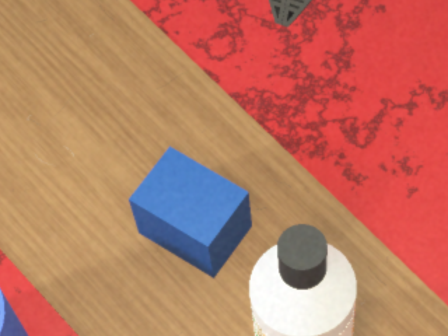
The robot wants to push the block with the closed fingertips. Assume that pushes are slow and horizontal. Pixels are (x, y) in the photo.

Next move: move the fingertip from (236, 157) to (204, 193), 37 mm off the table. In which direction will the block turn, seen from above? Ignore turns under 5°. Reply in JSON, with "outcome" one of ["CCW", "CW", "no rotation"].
{"outcome": "no rotation"}
